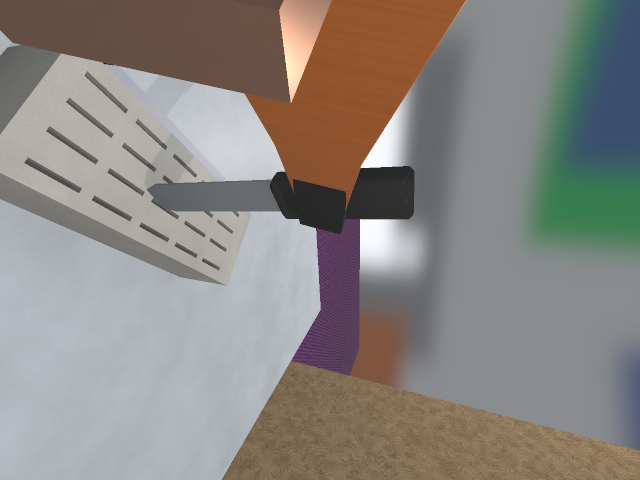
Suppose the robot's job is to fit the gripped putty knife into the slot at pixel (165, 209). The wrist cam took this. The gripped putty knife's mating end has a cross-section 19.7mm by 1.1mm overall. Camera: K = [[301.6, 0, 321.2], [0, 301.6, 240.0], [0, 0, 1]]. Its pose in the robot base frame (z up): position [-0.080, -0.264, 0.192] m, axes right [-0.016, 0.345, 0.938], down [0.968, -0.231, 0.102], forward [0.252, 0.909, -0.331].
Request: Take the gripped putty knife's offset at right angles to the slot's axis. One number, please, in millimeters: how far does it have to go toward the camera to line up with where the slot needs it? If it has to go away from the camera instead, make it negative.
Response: -11.0 mm

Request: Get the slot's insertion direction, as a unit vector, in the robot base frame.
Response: [0.00, 0.00, -1.00]

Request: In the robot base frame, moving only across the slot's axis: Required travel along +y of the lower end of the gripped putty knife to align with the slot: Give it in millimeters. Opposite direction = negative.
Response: 9.7

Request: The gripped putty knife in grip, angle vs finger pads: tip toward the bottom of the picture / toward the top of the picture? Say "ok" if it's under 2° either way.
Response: down

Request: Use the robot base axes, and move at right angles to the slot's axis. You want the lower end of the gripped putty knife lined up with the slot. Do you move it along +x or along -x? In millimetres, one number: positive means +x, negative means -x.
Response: 7.4

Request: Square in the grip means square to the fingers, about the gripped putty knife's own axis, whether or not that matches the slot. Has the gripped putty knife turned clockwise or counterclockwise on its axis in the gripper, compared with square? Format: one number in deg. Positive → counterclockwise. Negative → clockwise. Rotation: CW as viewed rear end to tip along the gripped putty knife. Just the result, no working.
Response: -14

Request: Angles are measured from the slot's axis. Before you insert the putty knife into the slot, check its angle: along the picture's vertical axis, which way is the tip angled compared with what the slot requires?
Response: Down

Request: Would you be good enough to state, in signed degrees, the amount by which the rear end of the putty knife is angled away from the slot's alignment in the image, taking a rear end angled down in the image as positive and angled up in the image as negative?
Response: -4°

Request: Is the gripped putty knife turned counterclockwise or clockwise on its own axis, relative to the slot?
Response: clockwise

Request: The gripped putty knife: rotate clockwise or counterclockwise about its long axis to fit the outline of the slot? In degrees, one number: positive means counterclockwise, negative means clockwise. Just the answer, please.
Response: 14

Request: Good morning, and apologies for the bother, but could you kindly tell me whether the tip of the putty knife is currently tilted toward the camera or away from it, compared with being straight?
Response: Toward

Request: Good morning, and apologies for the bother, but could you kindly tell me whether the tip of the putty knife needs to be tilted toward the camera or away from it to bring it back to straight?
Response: Away

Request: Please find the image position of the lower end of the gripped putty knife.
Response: [155, 198]

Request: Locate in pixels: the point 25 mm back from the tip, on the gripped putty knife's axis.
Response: [193, 197]

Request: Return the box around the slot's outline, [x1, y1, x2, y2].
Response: [151, 197, 179, 219]

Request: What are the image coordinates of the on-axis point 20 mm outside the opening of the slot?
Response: [193, 211]

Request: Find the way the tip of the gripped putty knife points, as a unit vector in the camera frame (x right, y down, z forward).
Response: [-0.96, -0.03, 0.29]

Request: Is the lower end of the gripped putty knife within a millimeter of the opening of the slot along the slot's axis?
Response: no

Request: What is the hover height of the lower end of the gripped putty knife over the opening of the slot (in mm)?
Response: 3.8

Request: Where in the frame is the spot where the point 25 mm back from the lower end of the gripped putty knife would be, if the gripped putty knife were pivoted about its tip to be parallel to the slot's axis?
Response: [191, 201]

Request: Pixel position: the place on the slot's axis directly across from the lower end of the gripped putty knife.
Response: [170, 209]

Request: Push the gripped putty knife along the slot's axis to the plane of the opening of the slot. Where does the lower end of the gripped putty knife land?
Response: [149, 198]
